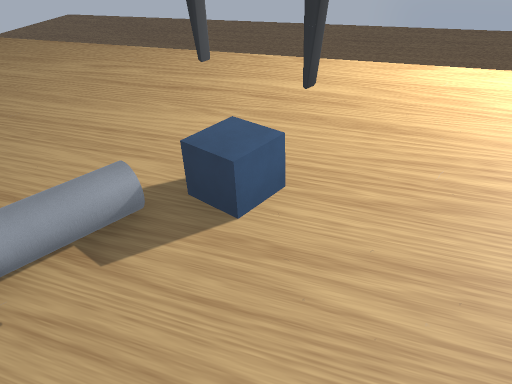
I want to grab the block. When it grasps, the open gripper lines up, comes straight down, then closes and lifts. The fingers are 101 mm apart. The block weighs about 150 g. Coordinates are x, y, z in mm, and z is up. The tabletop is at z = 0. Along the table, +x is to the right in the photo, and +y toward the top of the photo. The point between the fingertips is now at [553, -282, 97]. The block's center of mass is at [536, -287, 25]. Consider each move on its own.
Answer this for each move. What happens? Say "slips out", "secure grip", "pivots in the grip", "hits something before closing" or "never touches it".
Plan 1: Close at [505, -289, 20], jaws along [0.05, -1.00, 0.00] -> slips out
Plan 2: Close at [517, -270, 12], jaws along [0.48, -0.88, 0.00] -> hits something before closing
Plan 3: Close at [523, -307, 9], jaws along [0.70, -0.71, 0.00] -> secure grip
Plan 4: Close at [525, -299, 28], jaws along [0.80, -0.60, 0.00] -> secure grip
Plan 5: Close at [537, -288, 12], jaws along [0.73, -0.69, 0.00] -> secure grip
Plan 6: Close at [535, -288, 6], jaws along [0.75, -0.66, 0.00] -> secure grip
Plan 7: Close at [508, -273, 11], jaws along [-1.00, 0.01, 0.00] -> hits something before closing
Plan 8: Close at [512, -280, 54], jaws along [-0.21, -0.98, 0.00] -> never touches it
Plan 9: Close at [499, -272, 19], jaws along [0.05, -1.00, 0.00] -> slips out
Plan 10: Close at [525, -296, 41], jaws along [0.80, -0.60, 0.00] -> secure grip
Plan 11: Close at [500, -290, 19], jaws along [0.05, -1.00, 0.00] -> slips out
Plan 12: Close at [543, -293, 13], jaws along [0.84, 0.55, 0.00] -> secure grip
